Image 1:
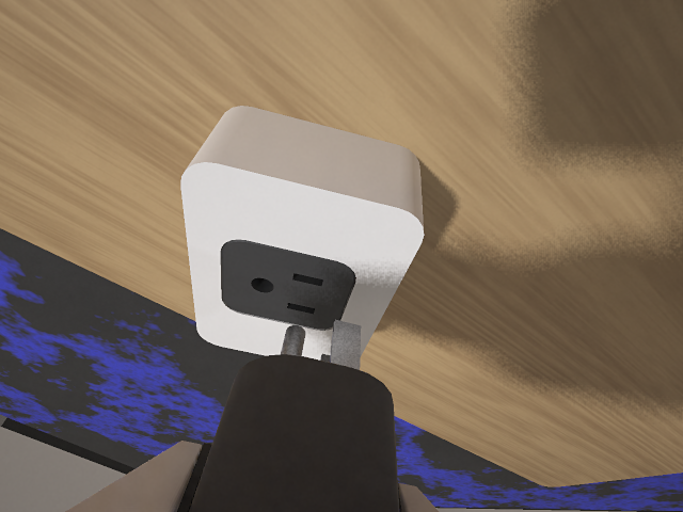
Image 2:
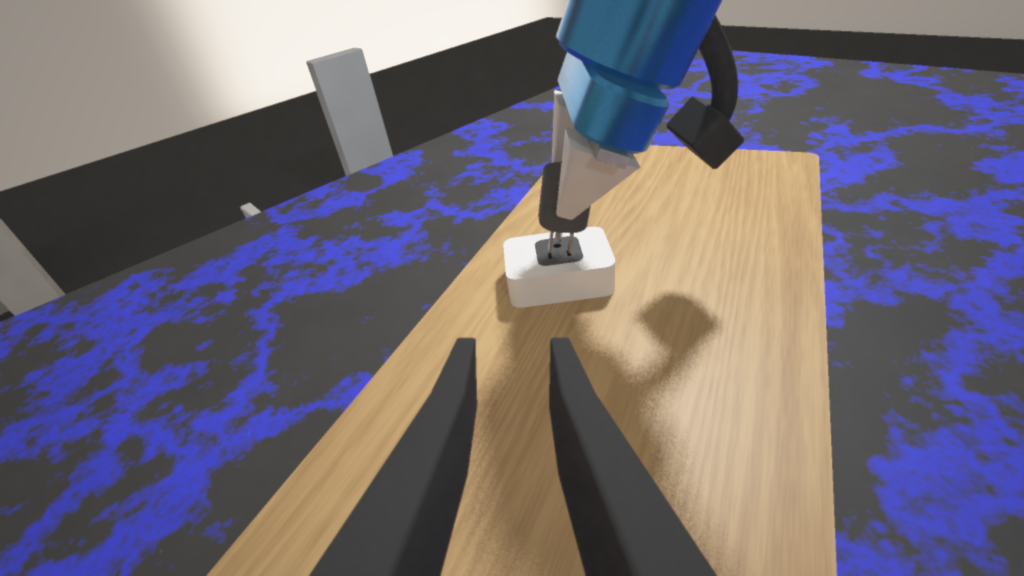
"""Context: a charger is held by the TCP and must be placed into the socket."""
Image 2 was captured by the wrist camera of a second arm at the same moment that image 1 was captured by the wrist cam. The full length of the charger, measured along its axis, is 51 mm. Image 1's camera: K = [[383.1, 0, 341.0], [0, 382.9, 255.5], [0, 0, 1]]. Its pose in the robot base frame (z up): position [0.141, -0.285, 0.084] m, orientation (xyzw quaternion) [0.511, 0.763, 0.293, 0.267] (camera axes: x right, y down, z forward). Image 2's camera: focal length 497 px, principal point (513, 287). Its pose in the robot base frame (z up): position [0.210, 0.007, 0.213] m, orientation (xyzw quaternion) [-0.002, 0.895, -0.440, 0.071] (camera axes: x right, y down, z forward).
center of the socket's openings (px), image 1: (284, 290)
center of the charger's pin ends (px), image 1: (319, 336)
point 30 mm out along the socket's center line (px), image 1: (254, 404)
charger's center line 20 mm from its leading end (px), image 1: (309, 411)
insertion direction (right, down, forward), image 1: [0.11, -0.72, 0.69]
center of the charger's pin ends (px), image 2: (558, 245)
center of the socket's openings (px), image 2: (558, 250)
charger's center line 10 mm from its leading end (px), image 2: (560, 232)
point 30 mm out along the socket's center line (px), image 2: (555, 211)
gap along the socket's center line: 11 mm
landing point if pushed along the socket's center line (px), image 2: (559, 259)
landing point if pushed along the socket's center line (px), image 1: (325, 300)

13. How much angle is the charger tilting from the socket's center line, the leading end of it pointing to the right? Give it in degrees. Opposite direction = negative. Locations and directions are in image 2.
-11.0

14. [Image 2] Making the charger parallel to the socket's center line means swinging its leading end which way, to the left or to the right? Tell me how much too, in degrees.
11.0° right

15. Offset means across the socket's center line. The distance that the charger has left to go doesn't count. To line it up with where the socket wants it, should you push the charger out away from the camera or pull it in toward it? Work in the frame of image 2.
Push out

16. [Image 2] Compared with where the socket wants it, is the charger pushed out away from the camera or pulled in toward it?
Pulled in

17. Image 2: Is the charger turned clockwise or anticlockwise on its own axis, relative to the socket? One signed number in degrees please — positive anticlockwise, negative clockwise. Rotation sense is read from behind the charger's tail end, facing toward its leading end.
-2.1
